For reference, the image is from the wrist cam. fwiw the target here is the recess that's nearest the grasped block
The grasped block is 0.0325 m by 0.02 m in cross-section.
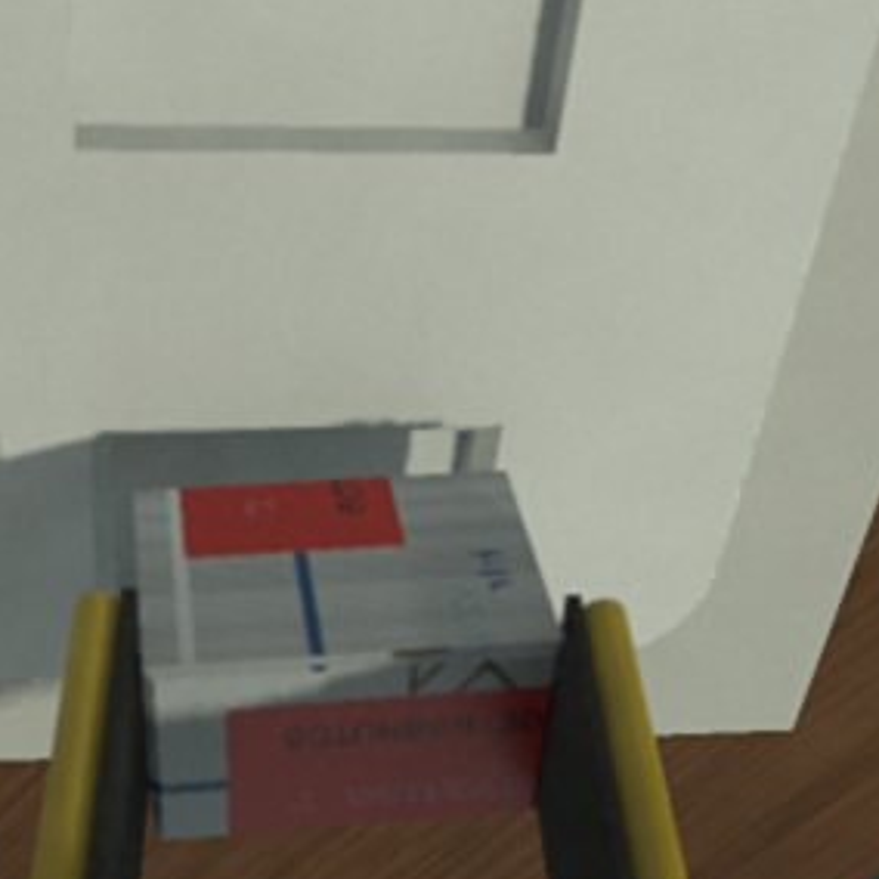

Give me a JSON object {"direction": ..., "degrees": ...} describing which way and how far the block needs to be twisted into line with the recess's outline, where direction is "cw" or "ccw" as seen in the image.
{"direction": "cw", "degrees": 2}
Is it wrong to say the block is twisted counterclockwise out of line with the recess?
No
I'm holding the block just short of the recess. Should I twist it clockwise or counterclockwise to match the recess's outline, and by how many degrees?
Clockwise, 2 degrees.
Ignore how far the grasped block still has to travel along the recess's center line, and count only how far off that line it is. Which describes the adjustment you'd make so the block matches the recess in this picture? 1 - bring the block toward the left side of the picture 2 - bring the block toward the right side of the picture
1
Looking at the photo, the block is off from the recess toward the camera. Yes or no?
Yes
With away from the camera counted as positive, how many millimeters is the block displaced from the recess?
-3.6 mm
